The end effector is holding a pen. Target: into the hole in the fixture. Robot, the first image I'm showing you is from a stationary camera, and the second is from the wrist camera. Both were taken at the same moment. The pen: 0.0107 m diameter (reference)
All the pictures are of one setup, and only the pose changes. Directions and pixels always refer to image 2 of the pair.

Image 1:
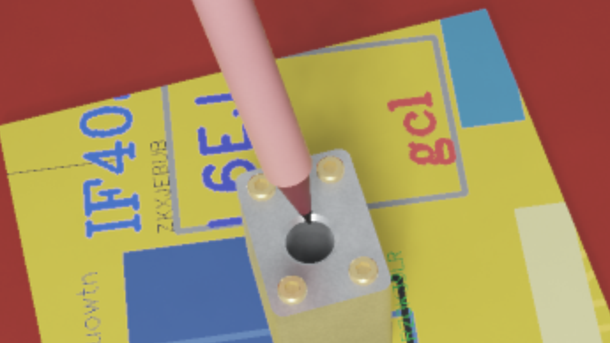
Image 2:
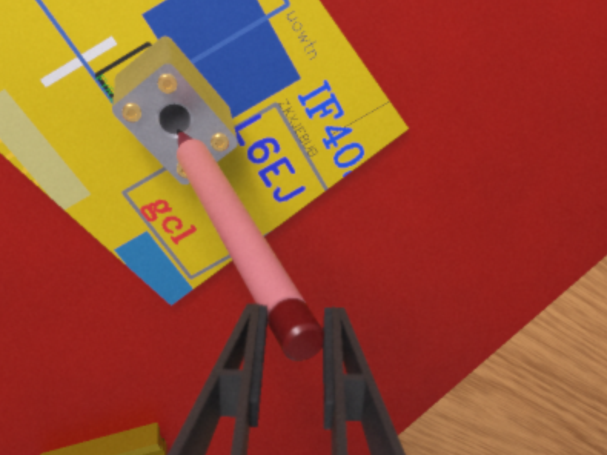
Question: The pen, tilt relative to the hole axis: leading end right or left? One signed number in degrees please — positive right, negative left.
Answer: -10.6
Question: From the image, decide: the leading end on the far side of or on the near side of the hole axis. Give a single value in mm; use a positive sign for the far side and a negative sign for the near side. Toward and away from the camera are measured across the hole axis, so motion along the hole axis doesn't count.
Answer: +2.6

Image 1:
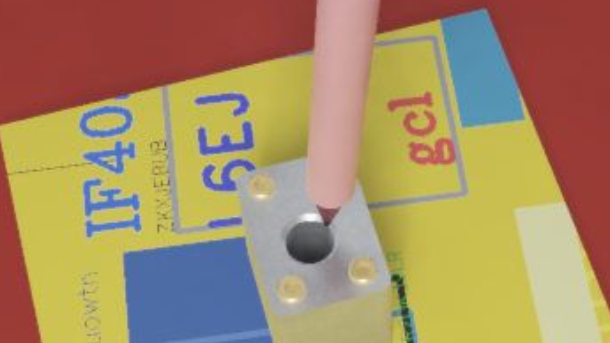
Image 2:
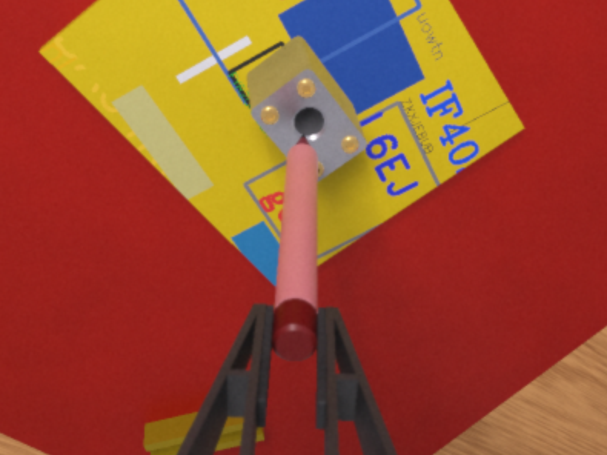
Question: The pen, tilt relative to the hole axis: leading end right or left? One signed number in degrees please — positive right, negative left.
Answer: +5.7
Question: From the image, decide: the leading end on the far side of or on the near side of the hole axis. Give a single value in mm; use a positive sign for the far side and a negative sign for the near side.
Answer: +4.2

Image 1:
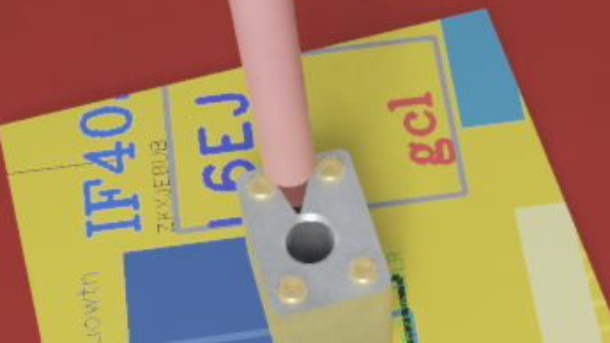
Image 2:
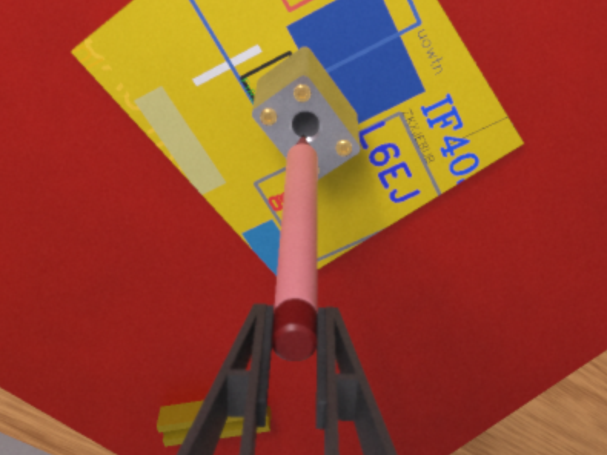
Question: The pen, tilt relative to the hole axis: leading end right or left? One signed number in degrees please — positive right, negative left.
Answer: +0.1
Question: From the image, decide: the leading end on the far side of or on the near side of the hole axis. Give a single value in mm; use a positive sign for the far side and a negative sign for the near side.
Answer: -5.1

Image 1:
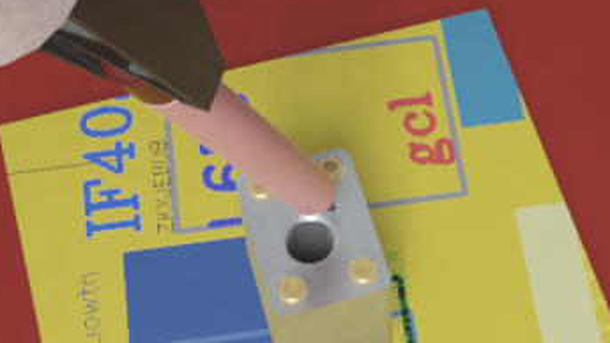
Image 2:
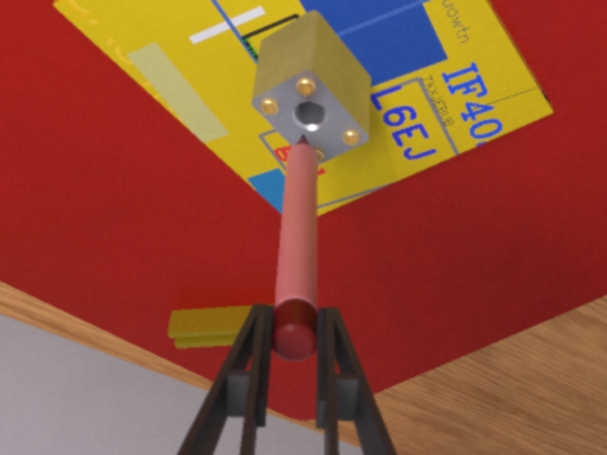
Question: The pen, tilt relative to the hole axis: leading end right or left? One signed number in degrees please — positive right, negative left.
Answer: -1.2
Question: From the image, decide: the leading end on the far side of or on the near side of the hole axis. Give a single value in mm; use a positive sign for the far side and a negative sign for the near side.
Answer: +8.8
